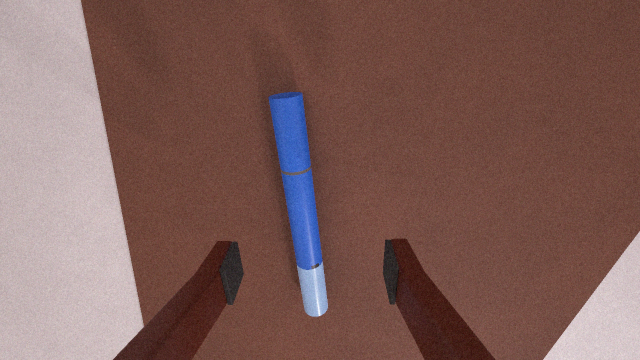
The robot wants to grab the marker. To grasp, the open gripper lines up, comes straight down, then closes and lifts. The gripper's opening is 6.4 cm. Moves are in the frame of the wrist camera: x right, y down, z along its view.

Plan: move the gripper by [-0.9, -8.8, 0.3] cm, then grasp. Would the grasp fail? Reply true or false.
true
